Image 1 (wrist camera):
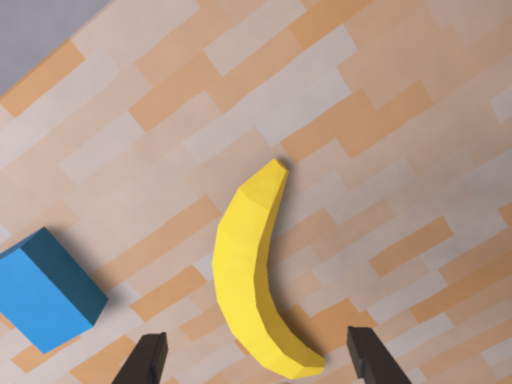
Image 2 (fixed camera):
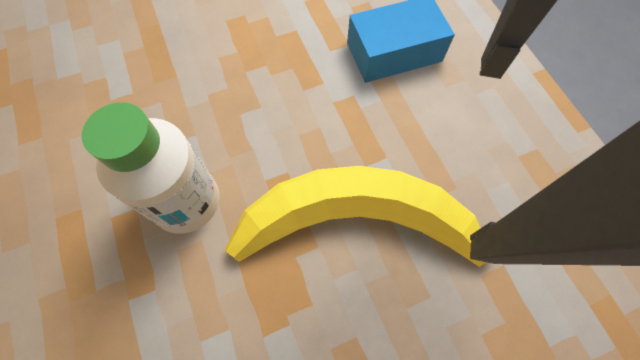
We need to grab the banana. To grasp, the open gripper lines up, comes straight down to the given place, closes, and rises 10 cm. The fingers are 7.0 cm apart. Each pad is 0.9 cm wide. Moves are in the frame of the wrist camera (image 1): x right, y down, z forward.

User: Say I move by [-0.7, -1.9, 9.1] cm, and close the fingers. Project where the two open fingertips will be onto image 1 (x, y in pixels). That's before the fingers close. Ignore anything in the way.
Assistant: [189, 254] and [302, 250]

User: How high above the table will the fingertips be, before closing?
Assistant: 1.1 cm

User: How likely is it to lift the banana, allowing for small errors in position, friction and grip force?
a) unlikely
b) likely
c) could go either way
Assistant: b

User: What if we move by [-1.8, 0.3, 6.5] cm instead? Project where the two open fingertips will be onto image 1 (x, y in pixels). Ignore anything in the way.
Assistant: [161, 302] and [287, 298]

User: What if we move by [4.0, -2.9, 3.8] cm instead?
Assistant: [268, 250] and [411, 246]

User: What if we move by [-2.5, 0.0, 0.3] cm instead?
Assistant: [107, 337] and [283, 332]

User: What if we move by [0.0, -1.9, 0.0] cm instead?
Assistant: [167, 292] and [346, 286]

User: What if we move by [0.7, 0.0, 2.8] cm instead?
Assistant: [196, 317] and [348, 312]

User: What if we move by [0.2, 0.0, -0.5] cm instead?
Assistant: [169, 345] and [353, 339]
